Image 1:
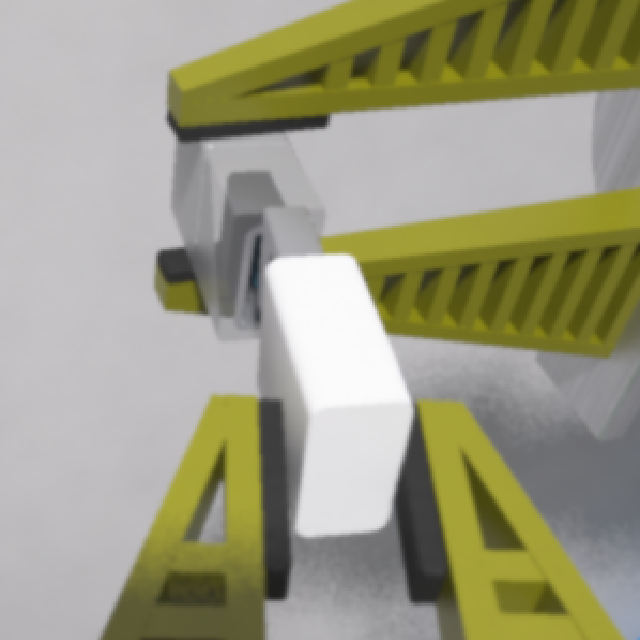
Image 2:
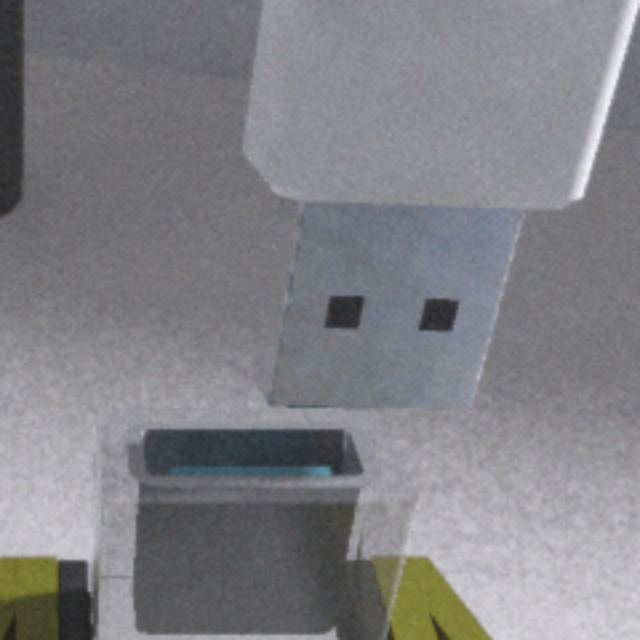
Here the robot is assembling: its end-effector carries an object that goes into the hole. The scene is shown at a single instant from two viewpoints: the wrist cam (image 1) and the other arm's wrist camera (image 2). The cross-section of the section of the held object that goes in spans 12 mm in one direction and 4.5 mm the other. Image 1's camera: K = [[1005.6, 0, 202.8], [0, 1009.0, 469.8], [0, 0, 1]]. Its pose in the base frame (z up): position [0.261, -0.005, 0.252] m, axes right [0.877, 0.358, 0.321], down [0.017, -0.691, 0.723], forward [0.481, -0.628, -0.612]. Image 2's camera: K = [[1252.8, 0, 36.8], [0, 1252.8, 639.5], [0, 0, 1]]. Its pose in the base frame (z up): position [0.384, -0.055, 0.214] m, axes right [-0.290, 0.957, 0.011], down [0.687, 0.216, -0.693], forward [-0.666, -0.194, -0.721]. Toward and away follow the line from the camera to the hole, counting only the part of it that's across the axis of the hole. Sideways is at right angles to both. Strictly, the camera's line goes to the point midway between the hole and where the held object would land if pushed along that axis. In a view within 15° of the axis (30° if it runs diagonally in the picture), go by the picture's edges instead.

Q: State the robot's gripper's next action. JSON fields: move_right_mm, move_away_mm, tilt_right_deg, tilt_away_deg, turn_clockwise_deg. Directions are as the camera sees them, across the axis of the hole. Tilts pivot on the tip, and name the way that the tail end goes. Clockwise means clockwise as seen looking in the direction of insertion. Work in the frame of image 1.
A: {"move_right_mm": -2.2, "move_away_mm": 5.7, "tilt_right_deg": 4, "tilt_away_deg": 6, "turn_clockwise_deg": 4}
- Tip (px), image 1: [280, 254]
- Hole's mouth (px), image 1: [269, 279]
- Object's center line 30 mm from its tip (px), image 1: [344, 451]
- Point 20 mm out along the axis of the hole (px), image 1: [323, 402]
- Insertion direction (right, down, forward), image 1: [-0.23, -0.74, 0.63]
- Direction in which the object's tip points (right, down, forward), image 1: [-0.13, -0.72, 0.69]
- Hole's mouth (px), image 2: [250, 452]
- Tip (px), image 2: [359, 394]
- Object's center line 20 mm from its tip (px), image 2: [440, 16]
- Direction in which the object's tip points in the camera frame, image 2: [-0.05, 0.82, 0.57]
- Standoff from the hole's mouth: 3.5 mm
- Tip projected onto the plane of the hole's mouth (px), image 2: [349, 446]
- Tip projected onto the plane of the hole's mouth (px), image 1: [271, 235]
